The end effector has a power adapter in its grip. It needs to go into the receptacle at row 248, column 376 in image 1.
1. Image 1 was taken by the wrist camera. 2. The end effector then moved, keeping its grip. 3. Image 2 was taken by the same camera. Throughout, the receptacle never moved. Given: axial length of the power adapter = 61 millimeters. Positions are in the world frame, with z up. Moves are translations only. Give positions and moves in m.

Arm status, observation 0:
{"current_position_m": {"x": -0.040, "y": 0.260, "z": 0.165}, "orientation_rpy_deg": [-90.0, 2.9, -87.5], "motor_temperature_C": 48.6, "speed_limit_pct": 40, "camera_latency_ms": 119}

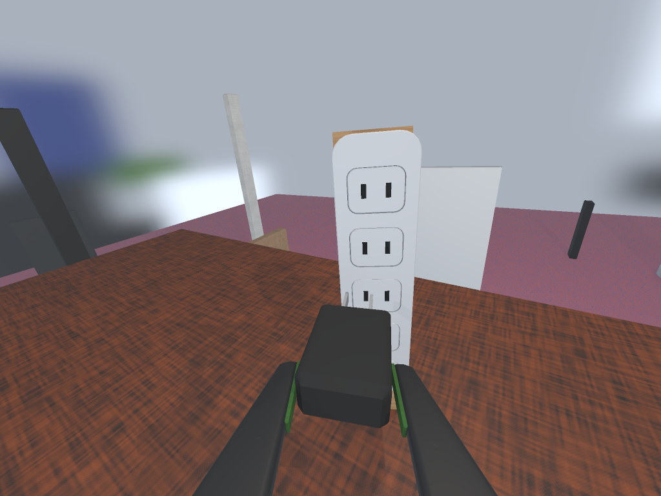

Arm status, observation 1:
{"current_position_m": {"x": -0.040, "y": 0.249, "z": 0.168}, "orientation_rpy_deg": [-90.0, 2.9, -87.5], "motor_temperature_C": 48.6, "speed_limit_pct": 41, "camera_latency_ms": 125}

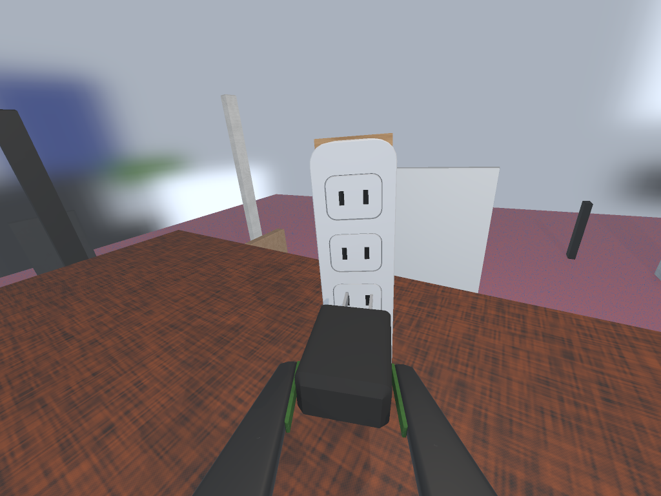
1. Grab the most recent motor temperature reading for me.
48.6 C
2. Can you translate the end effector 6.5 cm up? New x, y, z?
{"x": -0.040, "y": 0.249, "z": 0.233}
